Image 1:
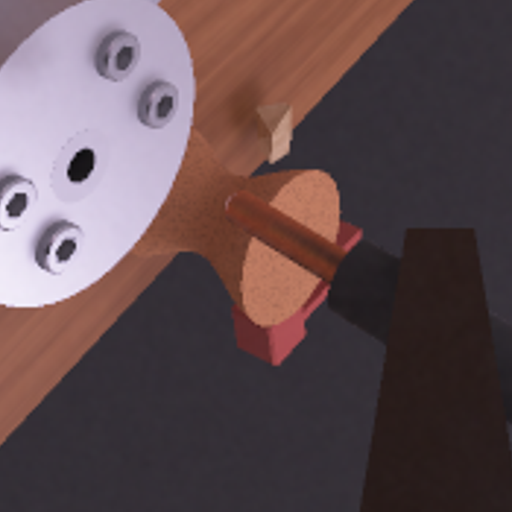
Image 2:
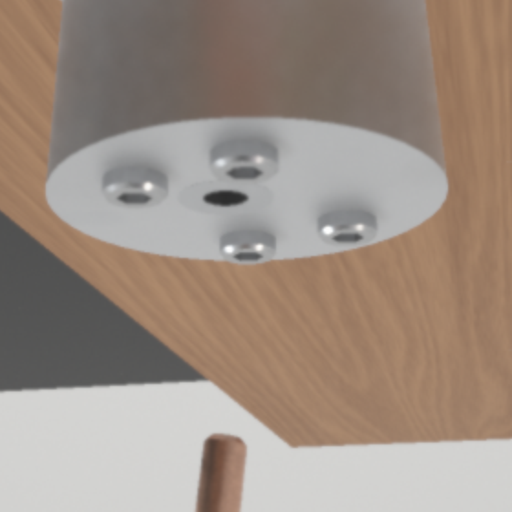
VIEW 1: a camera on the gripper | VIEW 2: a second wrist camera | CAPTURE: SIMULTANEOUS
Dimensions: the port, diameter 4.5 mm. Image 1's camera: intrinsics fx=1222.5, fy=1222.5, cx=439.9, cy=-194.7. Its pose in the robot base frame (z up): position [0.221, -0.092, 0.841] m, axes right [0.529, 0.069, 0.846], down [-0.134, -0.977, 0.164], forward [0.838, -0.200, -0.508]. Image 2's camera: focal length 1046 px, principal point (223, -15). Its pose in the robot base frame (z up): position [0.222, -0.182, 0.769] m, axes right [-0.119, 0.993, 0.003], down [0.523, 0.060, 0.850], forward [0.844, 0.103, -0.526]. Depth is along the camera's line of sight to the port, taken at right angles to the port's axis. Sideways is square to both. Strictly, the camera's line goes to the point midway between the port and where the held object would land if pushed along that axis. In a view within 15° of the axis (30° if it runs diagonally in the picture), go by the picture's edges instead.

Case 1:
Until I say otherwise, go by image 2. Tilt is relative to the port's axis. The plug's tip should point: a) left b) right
a
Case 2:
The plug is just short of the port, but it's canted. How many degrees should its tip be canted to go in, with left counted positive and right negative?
+7°
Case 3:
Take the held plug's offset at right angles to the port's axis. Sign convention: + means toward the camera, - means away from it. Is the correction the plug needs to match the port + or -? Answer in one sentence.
The correction is +.
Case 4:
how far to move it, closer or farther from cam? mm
closer, 4.4 mm
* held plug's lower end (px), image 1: (232, 203)
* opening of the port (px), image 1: (81, 165)
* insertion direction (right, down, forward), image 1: [-0.85, -0.16, 0.51]
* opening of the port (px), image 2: (225, 197)
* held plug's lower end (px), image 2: (226, 437)
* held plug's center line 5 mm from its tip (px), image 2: (219, 497)
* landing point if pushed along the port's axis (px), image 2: (225, 213)
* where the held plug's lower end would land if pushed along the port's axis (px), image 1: (107, 149)
